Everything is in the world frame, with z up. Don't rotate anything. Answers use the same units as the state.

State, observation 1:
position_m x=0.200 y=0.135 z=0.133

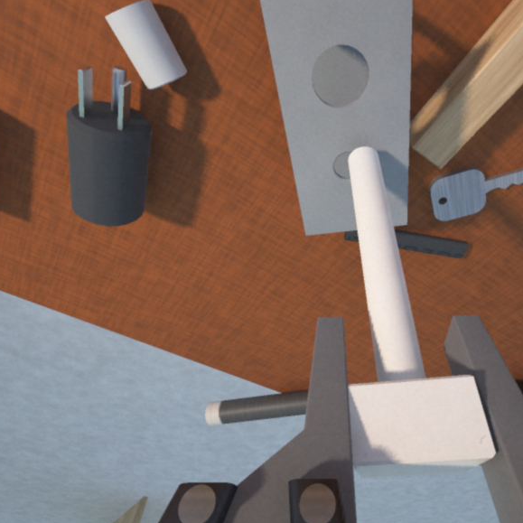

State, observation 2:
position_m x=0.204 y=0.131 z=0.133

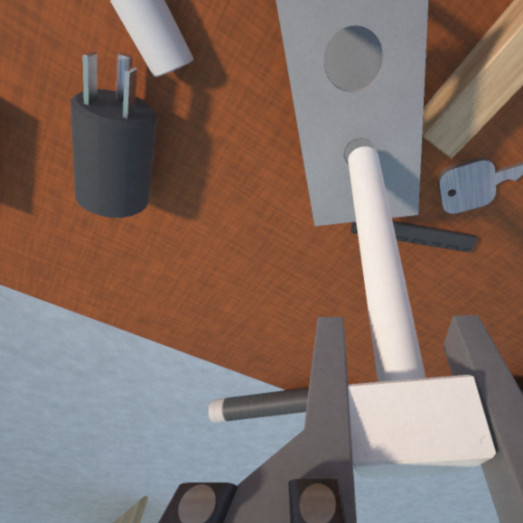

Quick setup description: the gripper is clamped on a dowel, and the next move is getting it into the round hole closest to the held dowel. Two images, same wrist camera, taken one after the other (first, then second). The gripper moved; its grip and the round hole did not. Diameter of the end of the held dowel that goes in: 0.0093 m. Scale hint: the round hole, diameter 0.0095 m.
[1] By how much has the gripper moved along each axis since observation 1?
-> x=0.004 y=-0.004 z=0.000
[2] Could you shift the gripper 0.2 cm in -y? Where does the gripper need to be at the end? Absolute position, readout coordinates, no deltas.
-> x=0.204 y=0.129 z=0.133
